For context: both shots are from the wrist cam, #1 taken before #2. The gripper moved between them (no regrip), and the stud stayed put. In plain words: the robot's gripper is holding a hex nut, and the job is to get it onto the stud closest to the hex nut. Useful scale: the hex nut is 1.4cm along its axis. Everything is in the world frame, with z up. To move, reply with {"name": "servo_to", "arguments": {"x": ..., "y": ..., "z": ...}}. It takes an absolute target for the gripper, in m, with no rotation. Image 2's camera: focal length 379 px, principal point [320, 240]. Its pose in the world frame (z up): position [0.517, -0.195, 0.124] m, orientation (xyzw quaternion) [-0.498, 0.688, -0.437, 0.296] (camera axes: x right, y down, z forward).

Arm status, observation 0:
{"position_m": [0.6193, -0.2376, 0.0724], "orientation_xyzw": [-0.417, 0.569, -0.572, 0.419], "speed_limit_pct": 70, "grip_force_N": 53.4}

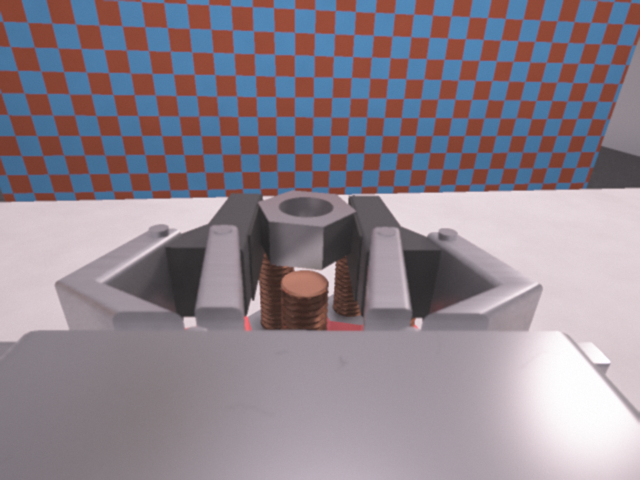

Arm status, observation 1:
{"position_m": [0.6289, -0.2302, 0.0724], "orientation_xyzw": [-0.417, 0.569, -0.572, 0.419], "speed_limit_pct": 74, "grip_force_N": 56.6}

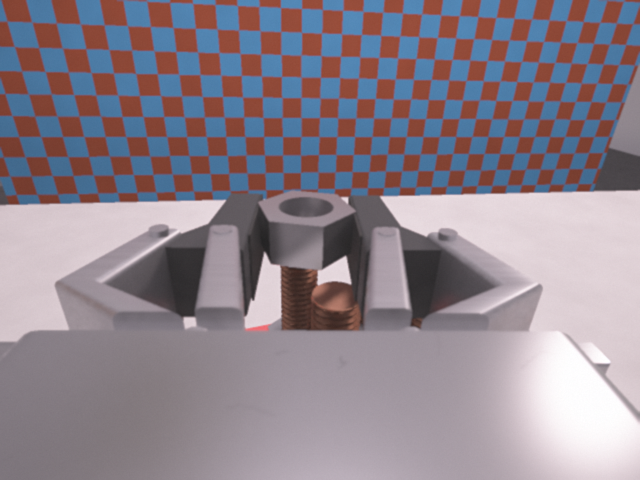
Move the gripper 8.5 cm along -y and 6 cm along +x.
{"name": "servo_to", "arguments": {"x": 0.6889, "y": -0.3152, "z": 0.0724}}
